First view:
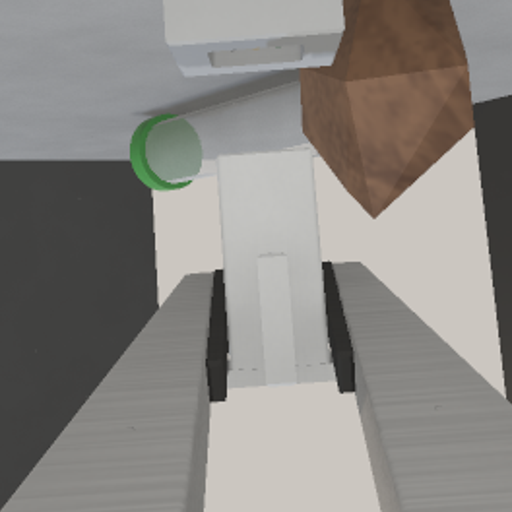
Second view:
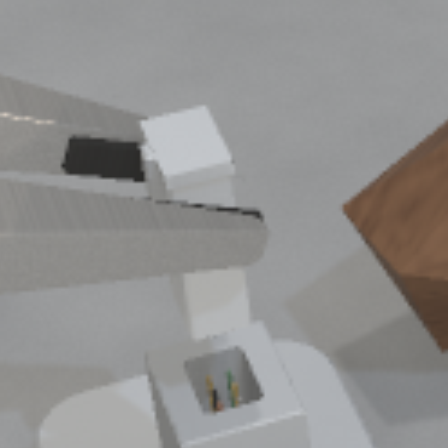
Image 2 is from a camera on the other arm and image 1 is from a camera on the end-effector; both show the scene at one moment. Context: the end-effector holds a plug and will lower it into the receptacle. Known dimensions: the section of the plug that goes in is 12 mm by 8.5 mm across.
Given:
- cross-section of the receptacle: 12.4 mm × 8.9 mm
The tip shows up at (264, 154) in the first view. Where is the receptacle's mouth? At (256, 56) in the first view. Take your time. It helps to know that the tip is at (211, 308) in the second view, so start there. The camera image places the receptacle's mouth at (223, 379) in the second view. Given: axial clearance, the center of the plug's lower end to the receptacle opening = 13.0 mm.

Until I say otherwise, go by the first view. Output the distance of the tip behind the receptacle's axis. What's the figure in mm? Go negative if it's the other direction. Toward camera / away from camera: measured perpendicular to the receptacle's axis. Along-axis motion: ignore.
0.0
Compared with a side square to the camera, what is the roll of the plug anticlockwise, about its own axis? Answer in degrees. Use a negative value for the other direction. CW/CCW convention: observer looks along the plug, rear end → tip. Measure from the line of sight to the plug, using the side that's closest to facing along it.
0.0
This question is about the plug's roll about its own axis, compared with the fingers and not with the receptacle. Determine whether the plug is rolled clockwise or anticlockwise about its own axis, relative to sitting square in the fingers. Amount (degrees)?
0.0°
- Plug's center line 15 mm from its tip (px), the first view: (273, 272)
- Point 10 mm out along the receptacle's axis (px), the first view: (262, 131)
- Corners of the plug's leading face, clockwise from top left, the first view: (215, 154), (312, 147), (308, 154), (220, 161)
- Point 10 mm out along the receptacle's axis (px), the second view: (214, 325)
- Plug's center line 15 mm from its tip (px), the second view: (198, 221)
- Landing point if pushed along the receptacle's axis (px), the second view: (223, 379)
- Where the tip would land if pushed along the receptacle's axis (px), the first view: (256, 56)
